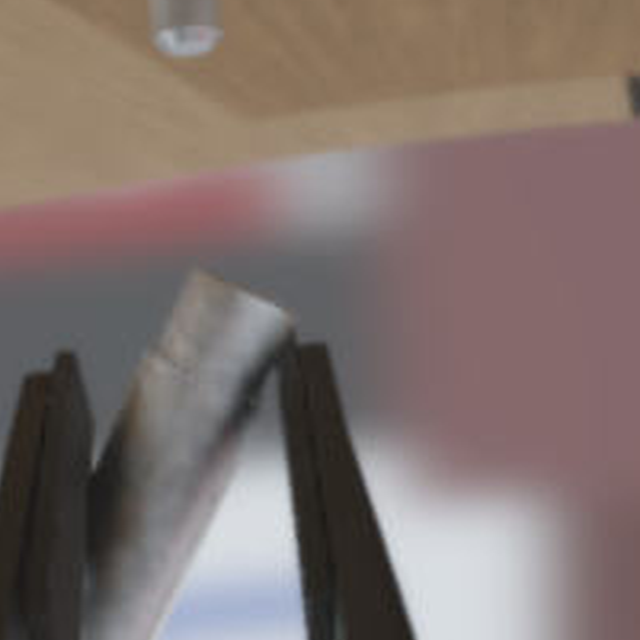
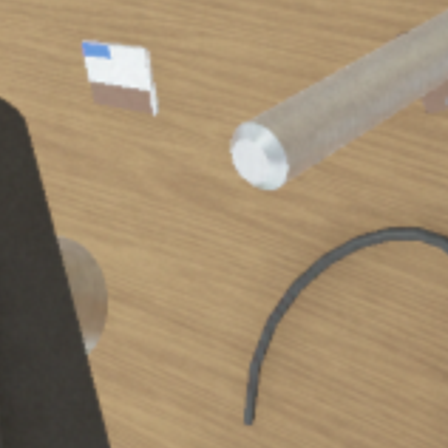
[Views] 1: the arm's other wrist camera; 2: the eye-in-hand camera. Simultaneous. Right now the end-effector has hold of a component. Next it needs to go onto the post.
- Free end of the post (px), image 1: (189, 48)
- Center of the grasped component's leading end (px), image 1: (246, 291)
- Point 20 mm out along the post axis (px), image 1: (211, 244)
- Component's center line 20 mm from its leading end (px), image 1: (161, 476)
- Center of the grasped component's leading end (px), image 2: (56, 302)
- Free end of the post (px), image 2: (250, 161)
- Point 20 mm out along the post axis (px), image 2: (99, 251)
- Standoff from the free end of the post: 24.9 mm
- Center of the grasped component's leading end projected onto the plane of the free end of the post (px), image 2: (247, 186)
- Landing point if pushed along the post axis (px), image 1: (218, 45)
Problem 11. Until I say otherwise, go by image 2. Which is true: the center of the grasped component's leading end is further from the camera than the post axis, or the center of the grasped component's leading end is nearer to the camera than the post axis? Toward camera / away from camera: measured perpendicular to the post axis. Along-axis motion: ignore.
Further
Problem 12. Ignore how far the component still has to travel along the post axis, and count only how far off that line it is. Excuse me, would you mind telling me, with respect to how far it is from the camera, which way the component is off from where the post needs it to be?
Too far from the camera
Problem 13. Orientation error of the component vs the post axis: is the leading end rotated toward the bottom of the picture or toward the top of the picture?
Down
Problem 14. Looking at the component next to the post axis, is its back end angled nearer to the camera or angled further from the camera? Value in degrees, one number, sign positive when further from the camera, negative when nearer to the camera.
-24.8
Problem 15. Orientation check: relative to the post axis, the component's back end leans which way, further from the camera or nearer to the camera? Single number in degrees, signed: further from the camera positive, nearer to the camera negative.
-24.8
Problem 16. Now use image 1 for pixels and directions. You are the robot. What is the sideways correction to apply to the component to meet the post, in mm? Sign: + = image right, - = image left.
-2.9 mm
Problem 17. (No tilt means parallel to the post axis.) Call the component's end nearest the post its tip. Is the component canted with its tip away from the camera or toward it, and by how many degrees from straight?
Tip toward the camera, 1.5°
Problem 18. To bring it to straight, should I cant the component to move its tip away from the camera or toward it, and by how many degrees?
Tip away from the camera, 1.5°
